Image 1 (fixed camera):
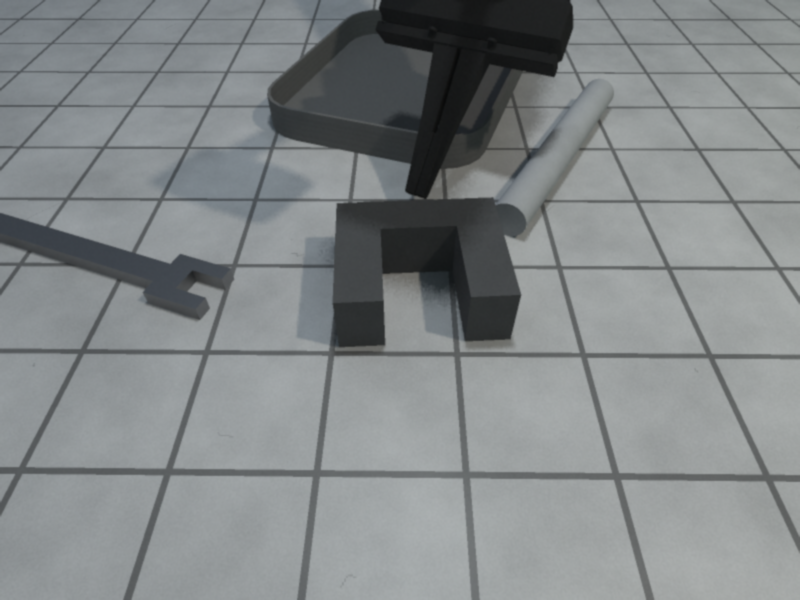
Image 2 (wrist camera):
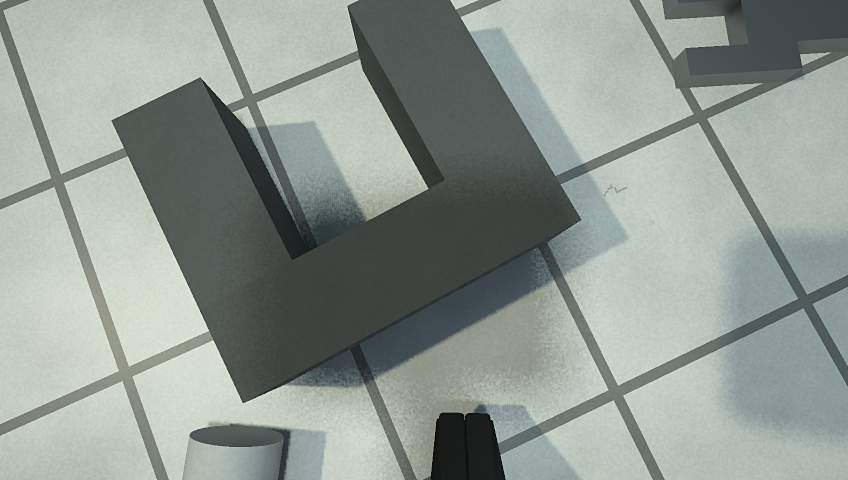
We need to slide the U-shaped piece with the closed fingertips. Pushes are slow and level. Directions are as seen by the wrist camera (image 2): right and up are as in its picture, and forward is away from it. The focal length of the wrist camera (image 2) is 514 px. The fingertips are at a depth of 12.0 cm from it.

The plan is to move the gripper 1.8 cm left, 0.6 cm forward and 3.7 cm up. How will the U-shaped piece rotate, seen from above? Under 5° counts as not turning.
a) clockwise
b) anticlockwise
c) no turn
c

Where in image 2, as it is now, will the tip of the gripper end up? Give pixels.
(387, 260)

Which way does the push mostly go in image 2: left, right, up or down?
up

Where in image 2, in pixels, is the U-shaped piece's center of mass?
(361, 204)

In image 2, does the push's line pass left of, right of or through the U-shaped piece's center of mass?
Through it
